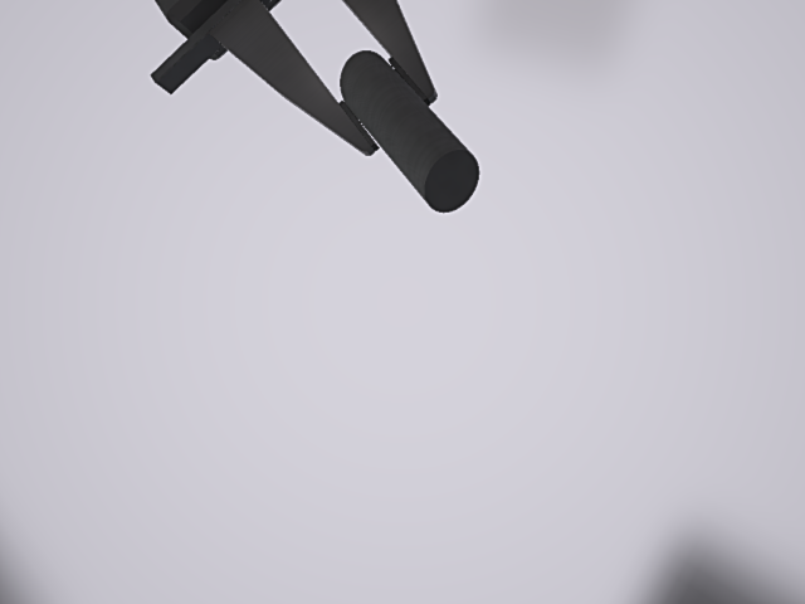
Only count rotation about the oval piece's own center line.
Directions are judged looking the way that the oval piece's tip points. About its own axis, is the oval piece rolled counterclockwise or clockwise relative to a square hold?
counterclockwise
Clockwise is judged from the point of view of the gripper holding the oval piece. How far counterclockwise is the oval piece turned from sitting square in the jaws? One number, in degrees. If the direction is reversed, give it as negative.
8
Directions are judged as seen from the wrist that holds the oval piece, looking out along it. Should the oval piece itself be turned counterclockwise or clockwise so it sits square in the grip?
clockwise
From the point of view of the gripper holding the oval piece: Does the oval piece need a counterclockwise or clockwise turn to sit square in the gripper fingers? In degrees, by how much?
8 deg clockwise
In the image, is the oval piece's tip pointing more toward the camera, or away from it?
toward
